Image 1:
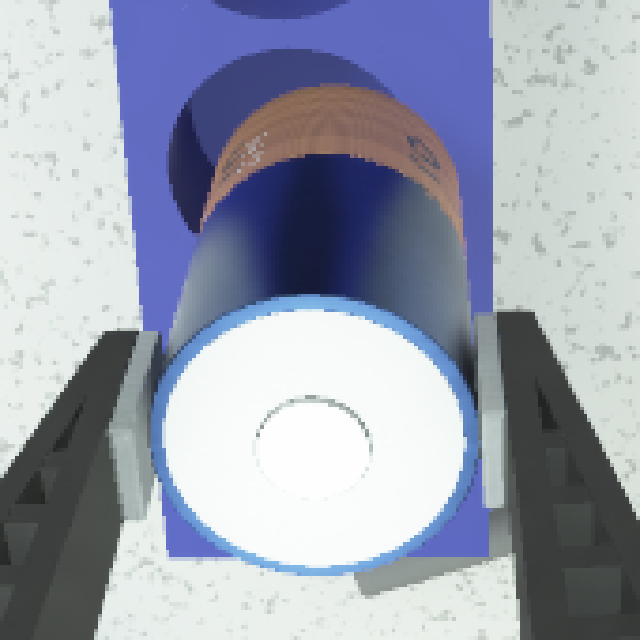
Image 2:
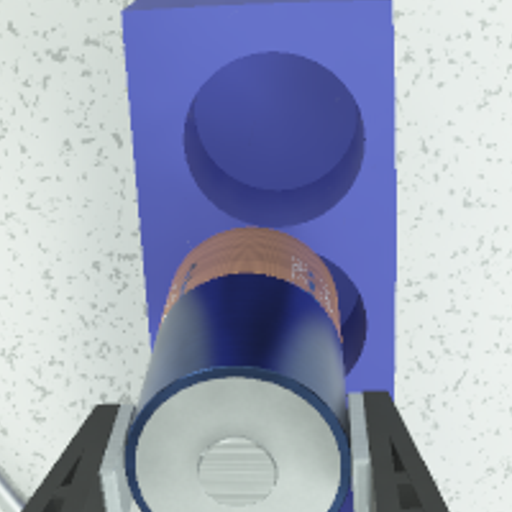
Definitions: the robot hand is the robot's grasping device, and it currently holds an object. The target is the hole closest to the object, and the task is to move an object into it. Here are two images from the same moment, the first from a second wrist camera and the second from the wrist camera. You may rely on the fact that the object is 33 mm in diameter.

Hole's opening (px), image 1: (293, 169)
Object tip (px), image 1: (336, 200)
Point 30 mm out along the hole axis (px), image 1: (278, 267)
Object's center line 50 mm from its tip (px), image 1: (318, 389)
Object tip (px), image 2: (253, 306)
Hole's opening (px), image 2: (281, 327)
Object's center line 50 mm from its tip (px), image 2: (241, 432)
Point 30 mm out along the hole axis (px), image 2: (279, 397)
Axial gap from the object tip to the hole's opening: 0.1 mm
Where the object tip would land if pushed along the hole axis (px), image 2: (253, 306)
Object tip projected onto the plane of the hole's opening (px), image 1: (336, 200)

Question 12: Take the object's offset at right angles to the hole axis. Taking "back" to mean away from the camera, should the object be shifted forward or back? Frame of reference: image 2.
back

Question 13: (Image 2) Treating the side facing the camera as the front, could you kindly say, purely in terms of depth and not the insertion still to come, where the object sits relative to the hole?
In front of it
